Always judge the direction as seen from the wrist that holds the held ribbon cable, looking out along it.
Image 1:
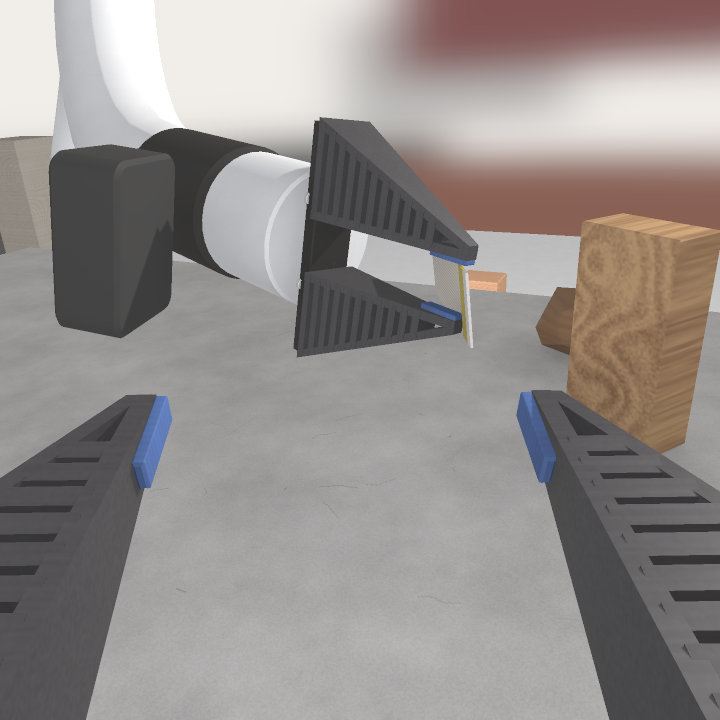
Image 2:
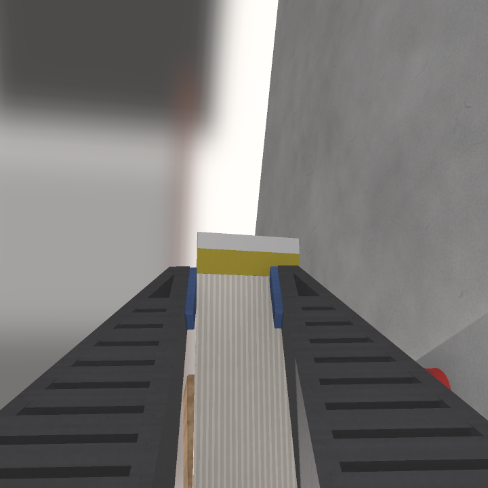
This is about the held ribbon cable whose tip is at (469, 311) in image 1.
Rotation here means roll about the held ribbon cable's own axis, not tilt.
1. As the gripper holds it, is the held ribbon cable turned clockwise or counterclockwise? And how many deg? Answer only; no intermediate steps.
clockwise, 15°

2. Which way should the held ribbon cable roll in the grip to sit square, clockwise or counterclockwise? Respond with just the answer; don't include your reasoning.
counterclockwise

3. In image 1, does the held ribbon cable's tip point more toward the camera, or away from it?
toward
